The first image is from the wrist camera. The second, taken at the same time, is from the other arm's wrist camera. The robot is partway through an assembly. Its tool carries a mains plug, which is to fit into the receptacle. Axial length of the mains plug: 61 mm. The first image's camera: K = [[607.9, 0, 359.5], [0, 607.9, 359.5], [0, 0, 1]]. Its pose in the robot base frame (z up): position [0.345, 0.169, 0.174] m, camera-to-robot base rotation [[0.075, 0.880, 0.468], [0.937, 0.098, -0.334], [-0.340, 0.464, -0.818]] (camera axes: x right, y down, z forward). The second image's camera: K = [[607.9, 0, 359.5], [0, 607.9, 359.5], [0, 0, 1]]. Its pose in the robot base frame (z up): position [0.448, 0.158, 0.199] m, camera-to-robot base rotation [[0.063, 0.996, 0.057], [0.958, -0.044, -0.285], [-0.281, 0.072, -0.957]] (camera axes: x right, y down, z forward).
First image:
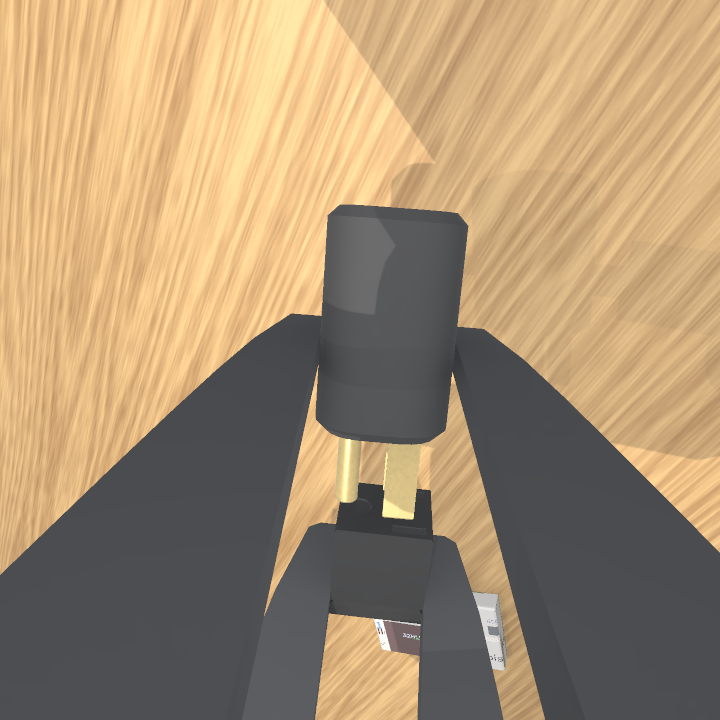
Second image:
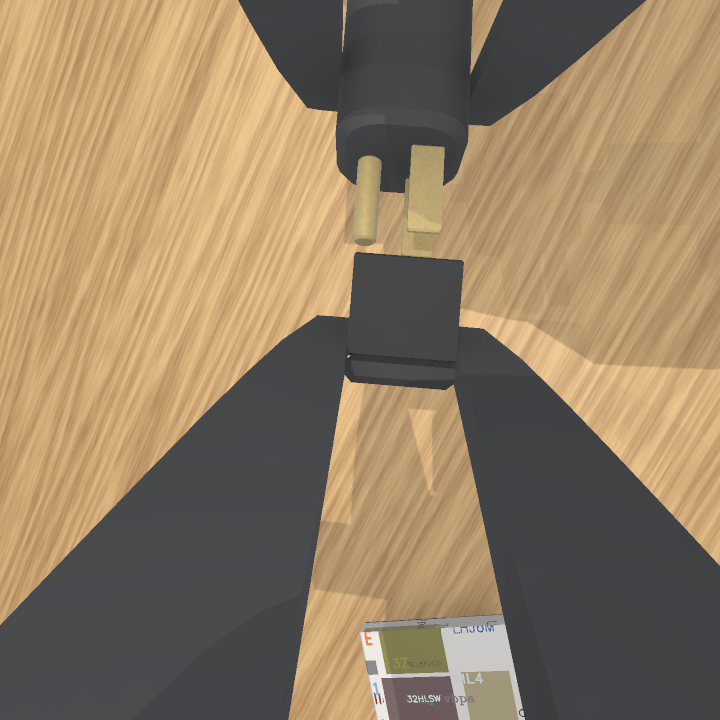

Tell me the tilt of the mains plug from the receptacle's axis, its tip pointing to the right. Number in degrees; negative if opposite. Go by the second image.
1.2
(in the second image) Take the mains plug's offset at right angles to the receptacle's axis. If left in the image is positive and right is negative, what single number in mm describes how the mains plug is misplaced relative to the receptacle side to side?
+3 mm
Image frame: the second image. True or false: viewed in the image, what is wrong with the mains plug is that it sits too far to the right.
False
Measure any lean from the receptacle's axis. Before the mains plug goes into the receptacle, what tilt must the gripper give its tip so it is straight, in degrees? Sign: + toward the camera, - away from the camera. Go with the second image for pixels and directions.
-11.5°
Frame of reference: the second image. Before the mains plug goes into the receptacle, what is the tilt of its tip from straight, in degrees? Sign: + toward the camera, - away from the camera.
+11.5°
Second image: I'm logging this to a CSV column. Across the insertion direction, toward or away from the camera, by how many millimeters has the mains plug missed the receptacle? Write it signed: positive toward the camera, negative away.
2
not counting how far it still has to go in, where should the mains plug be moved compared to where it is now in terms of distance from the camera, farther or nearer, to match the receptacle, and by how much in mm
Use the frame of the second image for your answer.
farther, 2 mm
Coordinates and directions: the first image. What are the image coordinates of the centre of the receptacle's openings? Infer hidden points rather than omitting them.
(385, 508)
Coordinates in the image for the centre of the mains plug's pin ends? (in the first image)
(373, 501)
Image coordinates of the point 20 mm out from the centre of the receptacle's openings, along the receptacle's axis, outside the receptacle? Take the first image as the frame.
(394, 429)
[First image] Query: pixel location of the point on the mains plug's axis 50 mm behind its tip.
(393, 265)
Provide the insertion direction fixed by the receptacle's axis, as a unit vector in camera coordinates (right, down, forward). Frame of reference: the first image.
[-0.07, 0.91, 0.41]
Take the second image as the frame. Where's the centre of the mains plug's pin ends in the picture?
(393, 244)
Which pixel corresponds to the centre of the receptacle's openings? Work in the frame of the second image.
(406, 264)
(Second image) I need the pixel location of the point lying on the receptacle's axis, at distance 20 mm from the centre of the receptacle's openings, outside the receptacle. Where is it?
(414, 165)
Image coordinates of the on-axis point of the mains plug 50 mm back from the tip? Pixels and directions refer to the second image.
(407, 28)
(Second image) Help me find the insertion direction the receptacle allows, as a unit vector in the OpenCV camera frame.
[-0.08, 1.00, -0.02]
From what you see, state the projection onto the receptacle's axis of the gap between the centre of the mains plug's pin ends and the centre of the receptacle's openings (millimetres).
3 mm
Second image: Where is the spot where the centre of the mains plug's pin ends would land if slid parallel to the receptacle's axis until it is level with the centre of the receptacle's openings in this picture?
(392, 261)
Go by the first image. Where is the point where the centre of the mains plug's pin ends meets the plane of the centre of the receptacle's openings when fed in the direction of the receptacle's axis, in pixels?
(371, 514)
